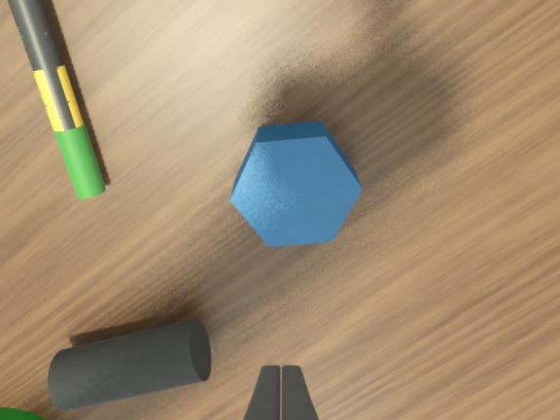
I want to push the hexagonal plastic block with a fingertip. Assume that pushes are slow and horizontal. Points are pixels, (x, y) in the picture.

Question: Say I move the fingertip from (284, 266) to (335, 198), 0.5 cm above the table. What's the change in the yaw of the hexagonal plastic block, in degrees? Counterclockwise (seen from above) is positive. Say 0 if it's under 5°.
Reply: 26

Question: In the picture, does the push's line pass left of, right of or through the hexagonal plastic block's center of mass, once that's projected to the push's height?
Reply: Right of it

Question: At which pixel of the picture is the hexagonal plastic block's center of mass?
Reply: (295, 183)

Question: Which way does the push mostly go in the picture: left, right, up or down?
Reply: up
